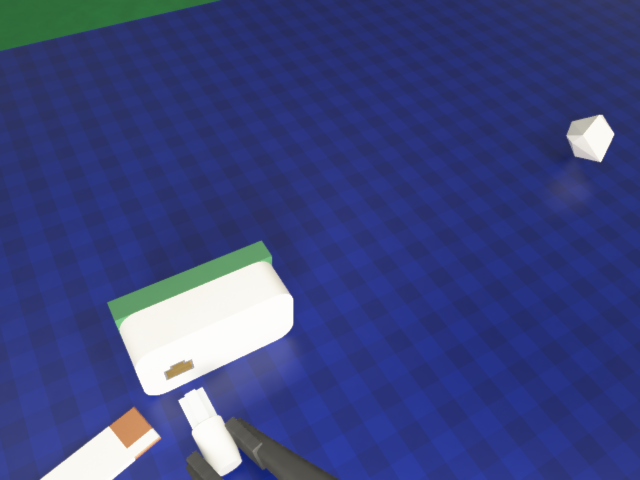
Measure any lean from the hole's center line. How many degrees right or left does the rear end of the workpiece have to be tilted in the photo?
2° left.

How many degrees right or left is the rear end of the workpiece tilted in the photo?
2° right.

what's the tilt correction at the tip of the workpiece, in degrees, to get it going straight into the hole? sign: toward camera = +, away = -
-5°
